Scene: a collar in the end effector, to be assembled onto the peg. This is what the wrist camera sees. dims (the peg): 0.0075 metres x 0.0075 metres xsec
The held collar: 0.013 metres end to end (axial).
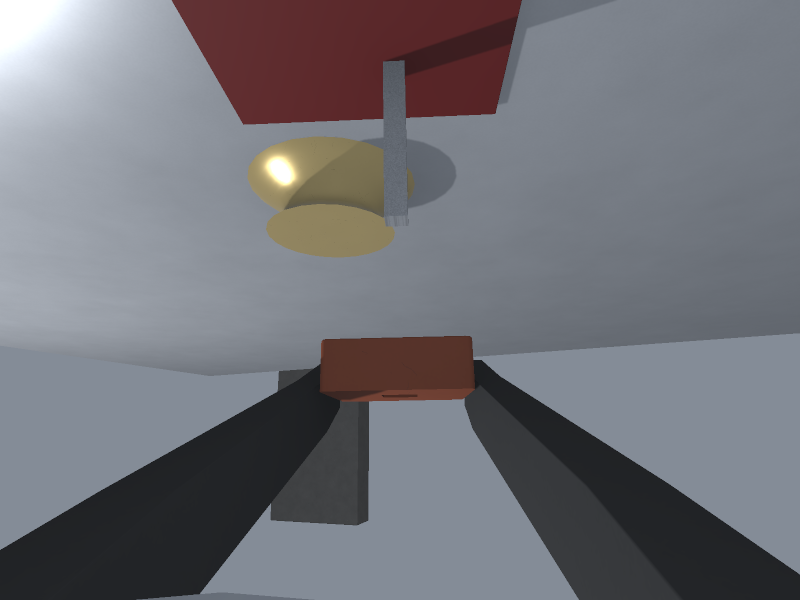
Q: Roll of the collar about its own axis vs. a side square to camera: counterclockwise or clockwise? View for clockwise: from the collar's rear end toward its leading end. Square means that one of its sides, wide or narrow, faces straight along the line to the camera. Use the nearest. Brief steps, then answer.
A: Across its leading end, its midline runs from (333,351) to (465,348)
Square to the camera, that would run from (333,351) to (465,349)
So it's rolled about 2° counterclockwise
Answer: Counterclockwise
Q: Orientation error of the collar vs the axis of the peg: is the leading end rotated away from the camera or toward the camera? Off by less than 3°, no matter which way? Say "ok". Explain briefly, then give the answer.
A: If it were straight, the collar would be seen about 80° from end-on
It's seen about 80° from end-on
Its rear end leans 80 - 80 = 0°
Answer: ok
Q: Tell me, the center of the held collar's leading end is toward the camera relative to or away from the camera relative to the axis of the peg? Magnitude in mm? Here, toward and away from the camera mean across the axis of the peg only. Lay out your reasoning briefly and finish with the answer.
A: Leading end at (399,350), peg at (396,221)
Gap along the axis ≈ 42.3 mm
Pushed straight on, it lands at (397,219)
Its miss has a component of 1.3 px toward the camera
Scale that way ≈ 1.38 px/mm
Offset = 1.3 / 1.38 = 0.9 mm
Answer: Toward, 0.9 mm
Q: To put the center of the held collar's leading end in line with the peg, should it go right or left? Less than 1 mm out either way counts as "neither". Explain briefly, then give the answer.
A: Leading end at (399,350), peg at (396,221)
Gap along the axis ≈ 42.3 mm
Pushed straight on, it lands at (397,219)
Its miss has a component of 0.9 px right
Scale that way ≈ 3.1 px/mm
Offset = 0.9 / 3.1 = 0.3 mm
Answer: neither
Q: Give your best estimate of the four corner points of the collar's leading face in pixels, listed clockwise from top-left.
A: (319,339), (472,335), (460,359), (344,361)
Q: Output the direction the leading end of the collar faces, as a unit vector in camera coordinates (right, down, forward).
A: [-0.02, -0.96, 0.28]
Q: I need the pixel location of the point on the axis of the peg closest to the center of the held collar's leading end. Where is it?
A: (398,350)
